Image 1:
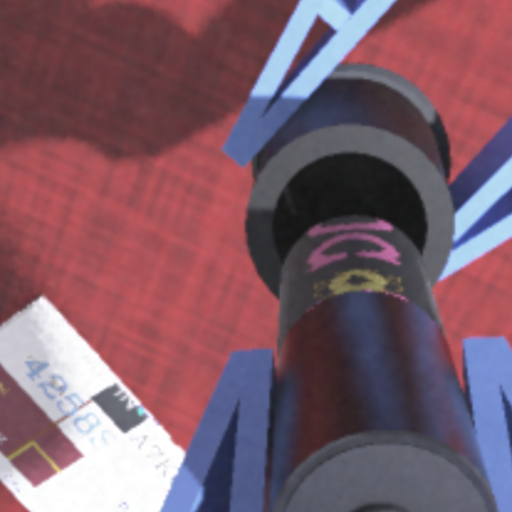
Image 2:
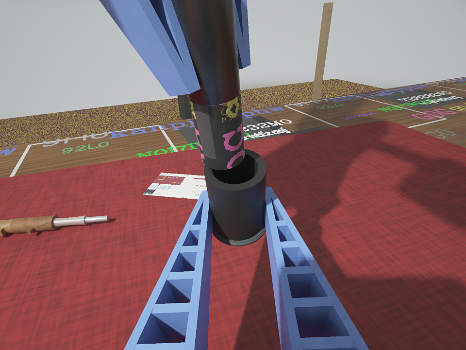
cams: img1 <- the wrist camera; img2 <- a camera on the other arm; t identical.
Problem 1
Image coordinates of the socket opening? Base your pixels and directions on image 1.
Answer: (349, 228)
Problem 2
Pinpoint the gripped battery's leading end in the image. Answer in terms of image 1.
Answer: (353, 285)
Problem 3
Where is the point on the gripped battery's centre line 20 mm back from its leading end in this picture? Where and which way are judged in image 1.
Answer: (363, 360)
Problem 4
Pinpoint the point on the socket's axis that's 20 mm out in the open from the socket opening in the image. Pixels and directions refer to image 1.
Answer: (348, 293)
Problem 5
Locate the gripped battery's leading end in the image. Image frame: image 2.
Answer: (223, 155)
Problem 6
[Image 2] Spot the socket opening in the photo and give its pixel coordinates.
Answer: (234, 167)
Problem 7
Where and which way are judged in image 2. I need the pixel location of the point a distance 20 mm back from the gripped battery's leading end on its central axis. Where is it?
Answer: (215, 101)
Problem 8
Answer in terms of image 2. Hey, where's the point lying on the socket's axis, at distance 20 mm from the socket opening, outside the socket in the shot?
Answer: (231, 113)
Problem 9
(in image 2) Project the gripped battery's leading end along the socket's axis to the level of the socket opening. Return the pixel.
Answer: (223, 160)
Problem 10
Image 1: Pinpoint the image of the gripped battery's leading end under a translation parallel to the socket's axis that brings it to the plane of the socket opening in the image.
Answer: (353, 278)
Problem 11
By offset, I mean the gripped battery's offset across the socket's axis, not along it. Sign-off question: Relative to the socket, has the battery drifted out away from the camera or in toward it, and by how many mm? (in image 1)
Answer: Out away from the camera, 5.2 mm
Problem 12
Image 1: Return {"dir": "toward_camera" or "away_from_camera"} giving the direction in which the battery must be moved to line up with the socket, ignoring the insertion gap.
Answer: {"dir": "toward_camera"}
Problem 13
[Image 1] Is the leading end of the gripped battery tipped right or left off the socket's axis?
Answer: Left
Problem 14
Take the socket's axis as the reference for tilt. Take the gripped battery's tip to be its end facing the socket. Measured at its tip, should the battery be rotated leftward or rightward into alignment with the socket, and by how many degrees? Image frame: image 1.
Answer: Rightward, 2°
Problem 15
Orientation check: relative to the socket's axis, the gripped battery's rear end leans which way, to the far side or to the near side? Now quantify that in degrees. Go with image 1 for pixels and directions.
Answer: 0°
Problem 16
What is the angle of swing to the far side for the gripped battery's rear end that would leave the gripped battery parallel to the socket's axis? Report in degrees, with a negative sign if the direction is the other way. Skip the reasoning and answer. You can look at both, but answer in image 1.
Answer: 0
